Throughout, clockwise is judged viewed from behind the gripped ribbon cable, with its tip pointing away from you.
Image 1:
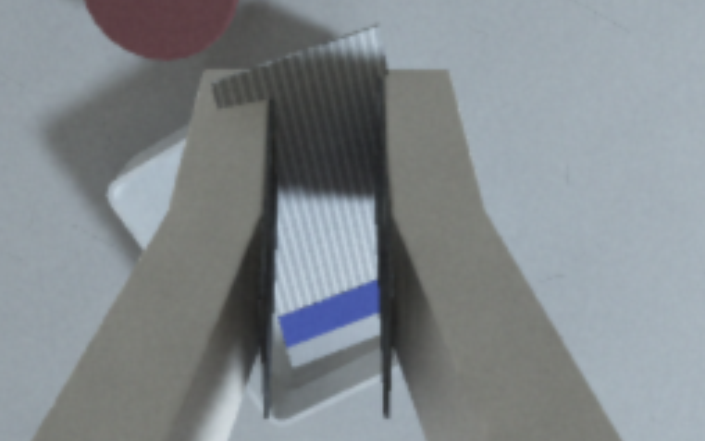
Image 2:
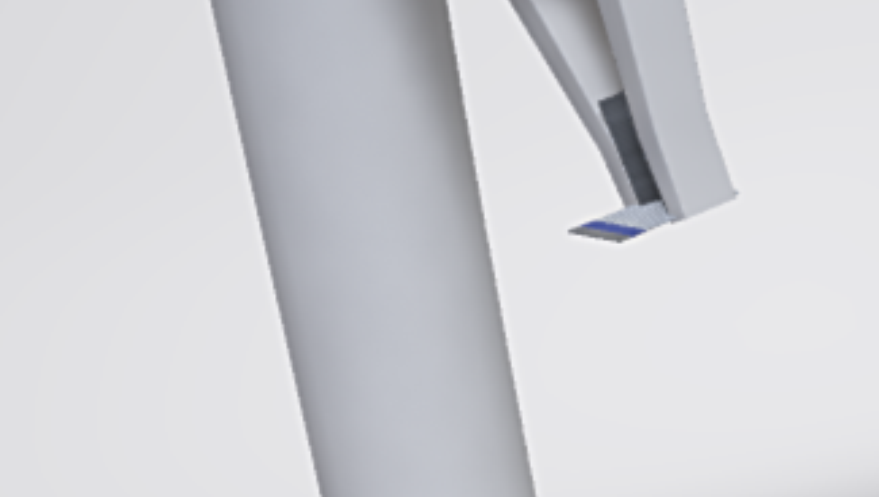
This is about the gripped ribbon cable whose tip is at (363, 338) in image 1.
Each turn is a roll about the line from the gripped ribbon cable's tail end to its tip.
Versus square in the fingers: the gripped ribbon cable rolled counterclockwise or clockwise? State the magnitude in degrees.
counterclockwise, 19 degrees

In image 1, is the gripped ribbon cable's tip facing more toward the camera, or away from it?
away

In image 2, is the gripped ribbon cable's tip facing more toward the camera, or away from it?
toward
